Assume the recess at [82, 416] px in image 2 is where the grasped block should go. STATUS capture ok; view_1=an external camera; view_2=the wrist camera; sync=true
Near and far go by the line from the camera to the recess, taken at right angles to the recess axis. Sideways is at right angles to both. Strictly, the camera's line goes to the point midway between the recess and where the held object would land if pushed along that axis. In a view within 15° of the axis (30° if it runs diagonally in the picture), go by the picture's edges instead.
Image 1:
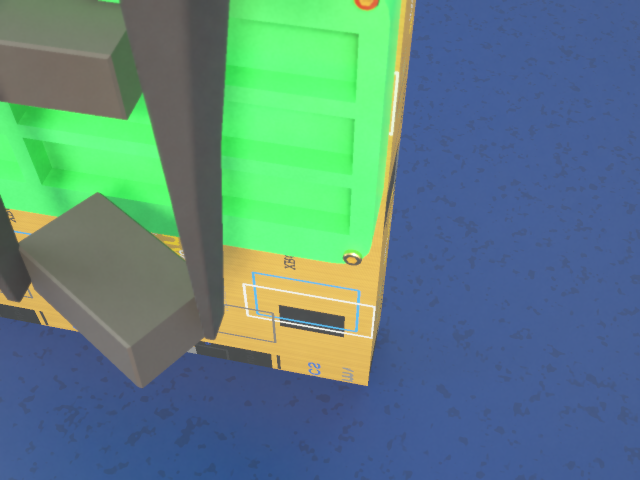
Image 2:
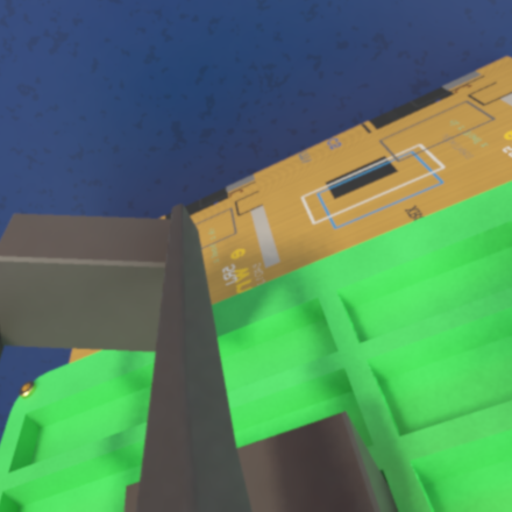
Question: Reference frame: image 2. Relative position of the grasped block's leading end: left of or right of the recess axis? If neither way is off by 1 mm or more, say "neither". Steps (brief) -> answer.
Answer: Leading end at (100, 323), recess at (82, 416)
Gap along the axis ≈ 29.1 mm
Pushed straight in, it lands at (154, 396)
Its miss has a component of 69.4 px right
Scale that way ≈ 3.68 px/mm
Offset = 69.4 / 3.68 = 18.9 mm
Answer: Right
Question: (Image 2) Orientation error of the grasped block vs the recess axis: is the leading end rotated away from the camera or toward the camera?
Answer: Away
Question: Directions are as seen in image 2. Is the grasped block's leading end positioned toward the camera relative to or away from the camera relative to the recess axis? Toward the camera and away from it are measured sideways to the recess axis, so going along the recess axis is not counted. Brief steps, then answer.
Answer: Image 2: leading end at (100, 323), recess at (82, 416)
Image 1: leading end at (158, 257), recess at (271, 200)
Let g be the gap along the axis, d the offset away from image 2's camera, and s the offset to the right in image 2
s ≈ 18.9 mm
In image 2 it looks 13.4 mm out along the axis: 0.81 g + 0.59 d - 0.04 s = 13.4
In image 1 it looks -24.3 mm across the axis (right is positive): 0.75 d - 0.66 s = -24.3
Solving: g = 29.0 mm, d = -15.8 mm
Answer: Toward
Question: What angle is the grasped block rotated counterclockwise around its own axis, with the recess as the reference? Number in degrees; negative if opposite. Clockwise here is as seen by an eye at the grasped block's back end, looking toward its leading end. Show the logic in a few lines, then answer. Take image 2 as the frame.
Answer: Across its leading end, its midline runs from (16, 320) to (186, 327)
Matched to the recess, that would run from (15, 321) to (186, 326)
So it's rolled about 1° clockwise
Answer: -1
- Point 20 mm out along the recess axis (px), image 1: (254, 252)
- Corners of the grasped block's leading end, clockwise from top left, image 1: (101, 193), (211, 281), (217, 322), (113, 235)
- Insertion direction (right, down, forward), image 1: [0.21, -0.76, 0.62]
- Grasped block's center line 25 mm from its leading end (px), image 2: (97, 244)
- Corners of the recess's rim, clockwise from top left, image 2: (25, 413), (153, 362), (151, 420), (8, 473)
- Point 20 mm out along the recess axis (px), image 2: (44, 371)
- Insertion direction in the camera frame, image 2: [0.49, 0.80, 0.35]
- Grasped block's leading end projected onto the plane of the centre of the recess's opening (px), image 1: (191, 181)
